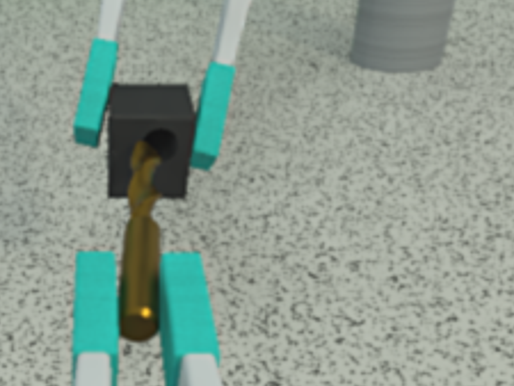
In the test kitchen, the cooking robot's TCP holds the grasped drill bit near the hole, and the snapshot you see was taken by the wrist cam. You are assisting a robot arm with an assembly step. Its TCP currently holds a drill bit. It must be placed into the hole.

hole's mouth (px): [159, 145]
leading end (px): [147, 152]
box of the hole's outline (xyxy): [141, 128, 178, 161]
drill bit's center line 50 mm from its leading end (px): [142, 240]
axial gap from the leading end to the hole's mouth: 4.1 mm
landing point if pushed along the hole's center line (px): [146, 145]
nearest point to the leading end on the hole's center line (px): [160, 152]

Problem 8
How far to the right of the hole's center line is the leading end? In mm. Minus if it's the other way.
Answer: -3.9

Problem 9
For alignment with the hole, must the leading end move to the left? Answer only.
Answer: no

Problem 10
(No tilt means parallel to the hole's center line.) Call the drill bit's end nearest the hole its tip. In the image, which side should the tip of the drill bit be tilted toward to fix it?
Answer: Left

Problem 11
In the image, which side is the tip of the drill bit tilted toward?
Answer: Right

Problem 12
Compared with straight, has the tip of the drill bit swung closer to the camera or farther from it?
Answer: farther

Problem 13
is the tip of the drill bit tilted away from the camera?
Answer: yes

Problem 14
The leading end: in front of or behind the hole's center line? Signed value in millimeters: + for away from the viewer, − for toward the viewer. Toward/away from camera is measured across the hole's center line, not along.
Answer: -0.8
